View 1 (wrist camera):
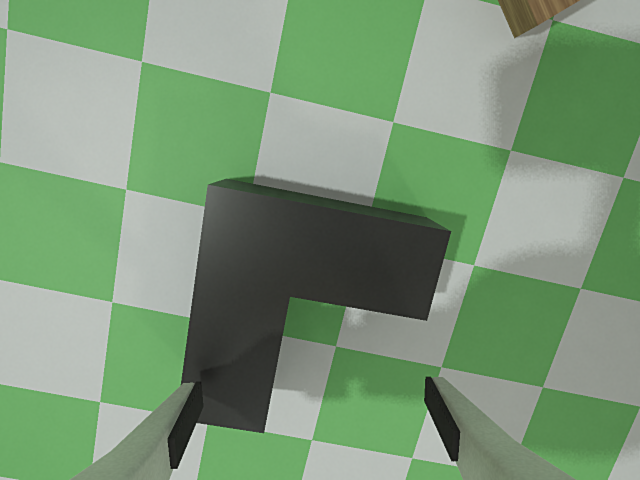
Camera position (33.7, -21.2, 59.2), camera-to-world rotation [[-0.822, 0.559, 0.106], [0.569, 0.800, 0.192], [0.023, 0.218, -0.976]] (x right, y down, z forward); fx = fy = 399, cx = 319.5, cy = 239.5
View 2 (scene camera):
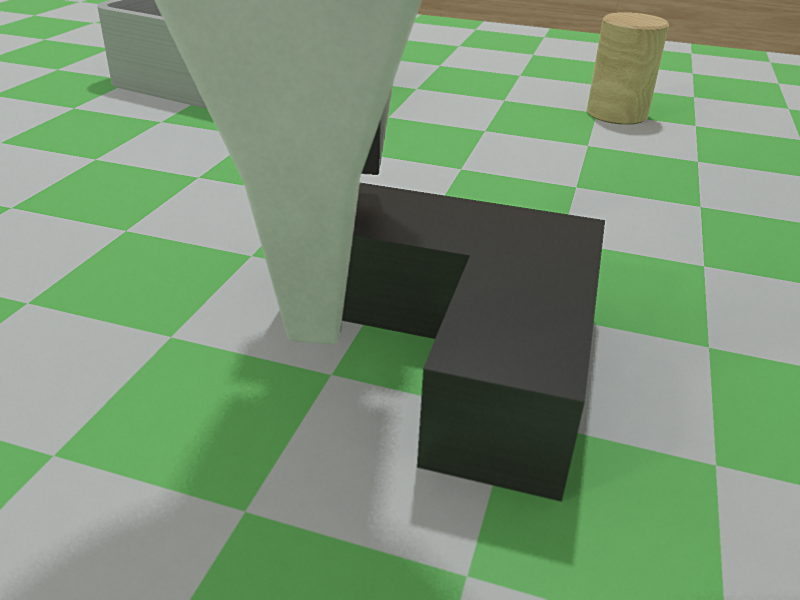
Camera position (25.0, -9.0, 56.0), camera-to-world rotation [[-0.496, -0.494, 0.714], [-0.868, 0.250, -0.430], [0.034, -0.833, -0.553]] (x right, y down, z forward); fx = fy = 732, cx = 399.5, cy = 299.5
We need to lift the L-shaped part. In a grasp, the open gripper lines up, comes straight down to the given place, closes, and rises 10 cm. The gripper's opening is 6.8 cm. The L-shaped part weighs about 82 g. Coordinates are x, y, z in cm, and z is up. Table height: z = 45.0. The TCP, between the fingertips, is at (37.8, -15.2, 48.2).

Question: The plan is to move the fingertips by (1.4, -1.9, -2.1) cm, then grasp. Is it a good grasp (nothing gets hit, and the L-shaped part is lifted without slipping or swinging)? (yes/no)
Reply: yes

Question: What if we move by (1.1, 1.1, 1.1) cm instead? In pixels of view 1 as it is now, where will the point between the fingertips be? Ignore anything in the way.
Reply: (305, 461)

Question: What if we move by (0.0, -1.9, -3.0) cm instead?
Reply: (284, 306)

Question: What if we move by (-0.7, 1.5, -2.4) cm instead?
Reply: (353, 373)

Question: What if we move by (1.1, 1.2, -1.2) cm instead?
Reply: (306, 413)
